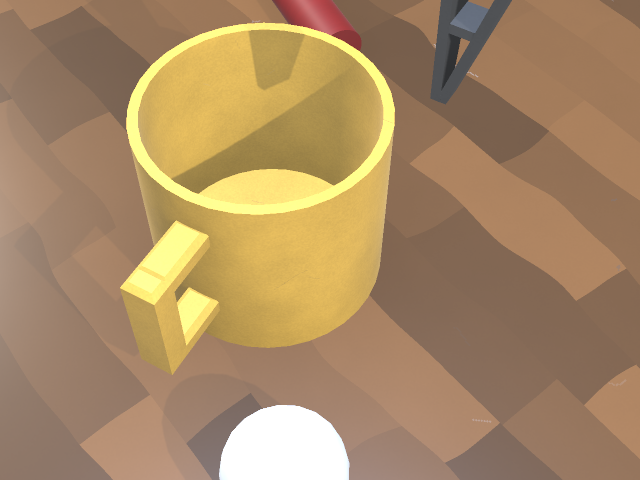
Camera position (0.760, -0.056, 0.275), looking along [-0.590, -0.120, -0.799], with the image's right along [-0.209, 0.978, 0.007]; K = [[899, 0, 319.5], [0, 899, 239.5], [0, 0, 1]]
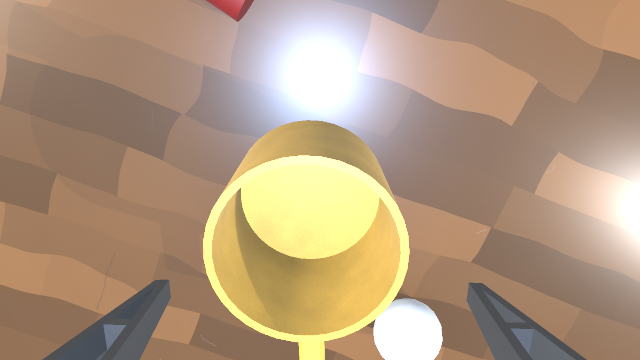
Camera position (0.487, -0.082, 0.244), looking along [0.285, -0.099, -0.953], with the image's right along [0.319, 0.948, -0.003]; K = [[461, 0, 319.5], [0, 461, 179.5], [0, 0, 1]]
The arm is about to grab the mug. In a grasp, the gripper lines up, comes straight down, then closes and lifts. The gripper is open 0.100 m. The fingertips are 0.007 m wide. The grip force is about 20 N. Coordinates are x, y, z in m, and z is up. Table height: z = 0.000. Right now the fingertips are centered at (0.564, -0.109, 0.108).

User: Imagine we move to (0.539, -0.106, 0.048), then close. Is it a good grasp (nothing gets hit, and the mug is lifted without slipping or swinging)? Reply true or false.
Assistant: false
